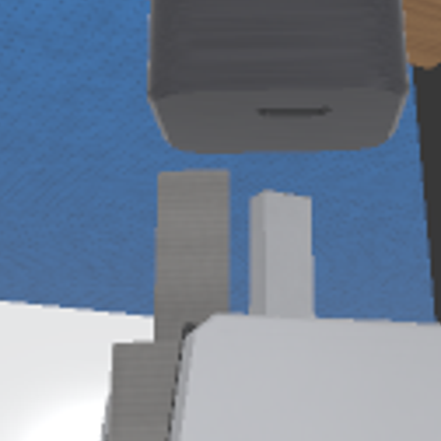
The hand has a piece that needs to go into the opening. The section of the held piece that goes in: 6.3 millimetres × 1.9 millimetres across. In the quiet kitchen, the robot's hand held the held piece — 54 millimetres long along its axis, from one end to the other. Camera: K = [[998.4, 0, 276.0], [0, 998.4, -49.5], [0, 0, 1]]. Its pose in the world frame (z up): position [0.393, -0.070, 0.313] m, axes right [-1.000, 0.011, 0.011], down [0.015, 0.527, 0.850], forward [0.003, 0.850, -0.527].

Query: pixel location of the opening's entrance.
(293, 112)

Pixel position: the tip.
(195, 172)

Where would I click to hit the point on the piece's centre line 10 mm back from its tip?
(193, 291)

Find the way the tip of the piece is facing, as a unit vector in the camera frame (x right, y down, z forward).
[-0.02, -0.90, 0.44]

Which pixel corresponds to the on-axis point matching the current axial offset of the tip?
(295, 172)

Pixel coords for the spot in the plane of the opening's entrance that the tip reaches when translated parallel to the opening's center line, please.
(196, 111)

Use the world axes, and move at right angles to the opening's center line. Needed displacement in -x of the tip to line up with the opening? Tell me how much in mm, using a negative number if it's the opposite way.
8.9

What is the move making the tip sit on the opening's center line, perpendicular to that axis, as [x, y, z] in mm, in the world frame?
[-8.9, 0.9, -0.2]

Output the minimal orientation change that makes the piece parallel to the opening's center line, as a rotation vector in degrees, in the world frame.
[0, 0, 0]

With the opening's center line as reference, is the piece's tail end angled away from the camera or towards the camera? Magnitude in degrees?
0.0°

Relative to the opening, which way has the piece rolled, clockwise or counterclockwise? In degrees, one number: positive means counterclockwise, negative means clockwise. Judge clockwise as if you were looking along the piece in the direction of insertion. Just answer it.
2.9

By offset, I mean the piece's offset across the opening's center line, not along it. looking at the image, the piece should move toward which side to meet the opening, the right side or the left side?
the right side

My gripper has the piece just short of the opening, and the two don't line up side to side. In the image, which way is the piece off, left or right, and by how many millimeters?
Left, 8.9 mm
